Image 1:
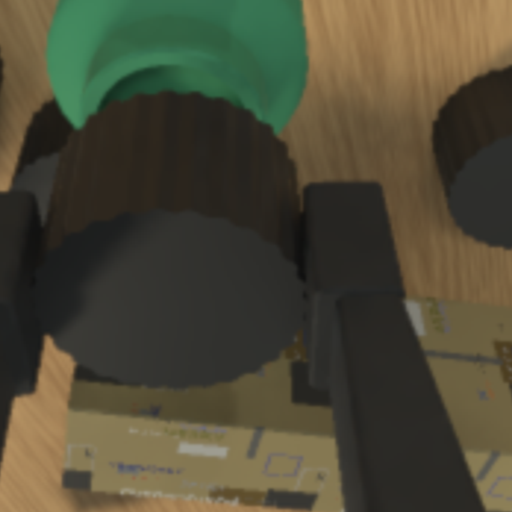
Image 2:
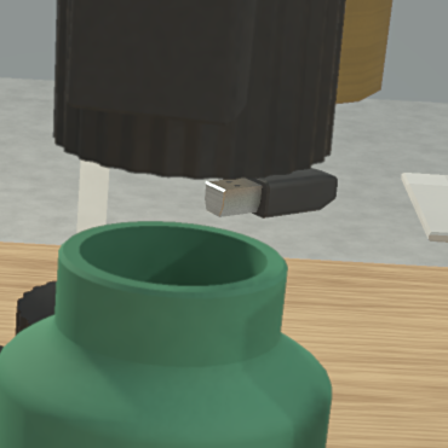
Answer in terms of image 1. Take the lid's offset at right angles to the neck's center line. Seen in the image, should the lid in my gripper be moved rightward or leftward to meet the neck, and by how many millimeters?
Leftward, 2 mm

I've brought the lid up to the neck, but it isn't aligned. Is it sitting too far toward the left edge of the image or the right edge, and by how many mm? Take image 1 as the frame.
The right edge, 2 mm

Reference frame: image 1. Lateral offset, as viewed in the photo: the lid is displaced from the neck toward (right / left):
Right

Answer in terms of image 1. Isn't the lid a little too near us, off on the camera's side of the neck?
Yes
